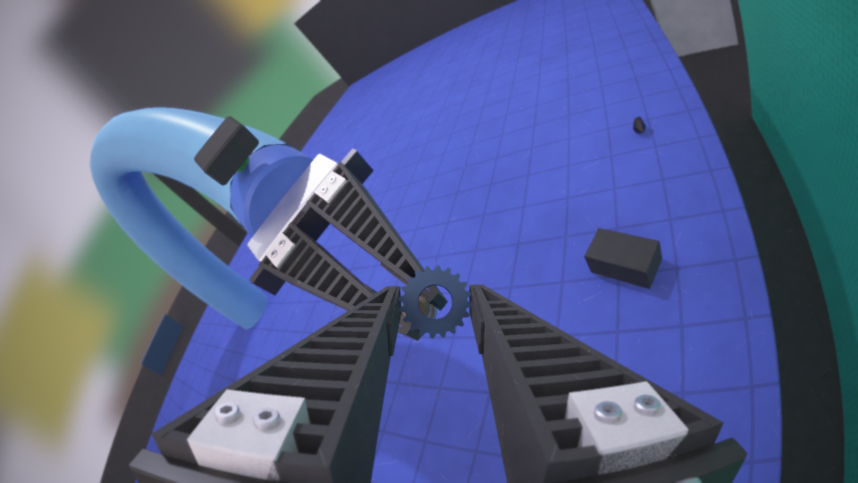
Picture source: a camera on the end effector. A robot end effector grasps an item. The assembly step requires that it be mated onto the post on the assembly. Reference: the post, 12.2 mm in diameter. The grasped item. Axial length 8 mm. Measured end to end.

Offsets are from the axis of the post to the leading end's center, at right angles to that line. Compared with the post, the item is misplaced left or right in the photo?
Right
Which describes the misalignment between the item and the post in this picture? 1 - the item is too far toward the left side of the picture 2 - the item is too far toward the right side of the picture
2
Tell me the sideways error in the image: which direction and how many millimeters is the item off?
Right, 8 mm
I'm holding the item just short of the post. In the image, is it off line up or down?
up
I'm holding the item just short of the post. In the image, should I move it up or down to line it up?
down
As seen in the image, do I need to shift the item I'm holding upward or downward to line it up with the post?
downward
